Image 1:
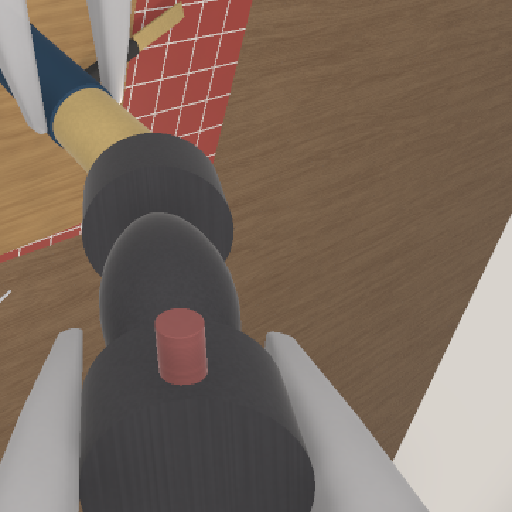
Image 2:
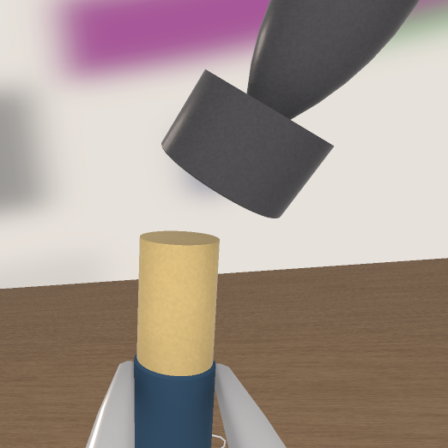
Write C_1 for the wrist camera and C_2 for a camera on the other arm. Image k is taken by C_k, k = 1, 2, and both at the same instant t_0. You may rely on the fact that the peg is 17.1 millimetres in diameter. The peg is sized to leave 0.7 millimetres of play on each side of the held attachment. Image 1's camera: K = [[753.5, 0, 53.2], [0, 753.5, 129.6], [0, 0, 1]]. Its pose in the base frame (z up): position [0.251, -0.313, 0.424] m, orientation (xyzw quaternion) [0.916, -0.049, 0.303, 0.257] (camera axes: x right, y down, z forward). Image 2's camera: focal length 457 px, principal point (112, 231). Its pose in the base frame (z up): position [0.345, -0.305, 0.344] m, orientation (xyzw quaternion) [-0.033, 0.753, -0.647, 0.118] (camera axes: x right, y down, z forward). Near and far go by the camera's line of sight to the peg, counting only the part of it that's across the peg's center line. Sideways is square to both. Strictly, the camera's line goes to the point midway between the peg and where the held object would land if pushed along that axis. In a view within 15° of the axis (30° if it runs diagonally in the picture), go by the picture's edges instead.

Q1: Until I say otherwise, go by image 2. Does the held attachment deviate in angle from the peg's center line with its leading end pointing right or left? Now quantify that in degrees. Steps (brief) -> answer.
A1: Leading end at (219, 178)
30 mm back along its center line: (318, 31)
If it were straight, that would be at (228, 15)
The difference has a component of 88.2 px right
At about 5.89 px/mm, that's 88.2 / 5.89 = 15.0 mm
Its tail end leans asin(15.0 / 30) = 30° that way, so its leading end points left
Answer: 30° left
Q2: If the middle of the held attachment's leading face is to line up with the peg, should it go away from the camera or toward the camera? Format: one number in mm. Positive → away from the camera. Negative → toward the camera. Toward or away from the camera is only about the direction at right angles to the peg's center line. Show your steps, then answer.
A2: Image 2: leading end at (219, 178), peg at (179, 237)
Image 1: leading end at (151, 195), peg at (144, 177)
Let g be the gap along the axis, d the offset away from image 2's camera, and s the offset to the right in image 2
s ≈ 7.7 mm
In image 2 it looks 11.8 mm out along the axis: 0.98 g + 0.18 d - 0.01 s = 11.8
In image 1 it looks 1.6 mm across the axis (down is positive): 0.68 d + 0.74 s = 1.6
Solving: g = 13.2 mm, d = -6.0 mm
Answer: +6.0
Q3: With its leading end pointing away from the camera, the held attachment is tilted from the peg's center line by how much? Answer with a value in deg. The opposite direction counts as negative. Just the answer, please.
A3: +10
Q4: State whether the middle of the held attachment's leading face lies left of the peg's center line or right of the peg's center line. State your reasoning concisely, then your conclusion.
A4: Leading end at (219, 178), peg at (179, 237)
Gap along the axis ≈ 13.1 mm
Pushed straight on, it lands at (216, 244)
Its miss has a component of 37.4 px right
Scale that way ≈ 4.88 px/mm
Offset = 37.4 / 4.88 = 7.7 mm
Answer: right
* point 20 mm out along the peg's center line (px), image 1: (198, 229)
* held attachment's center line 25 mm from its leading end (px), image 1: (161, 262)
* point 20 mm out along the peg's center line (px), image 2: (182, 143)
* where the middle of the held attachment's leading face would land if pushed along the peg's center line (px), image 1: (117, 161)
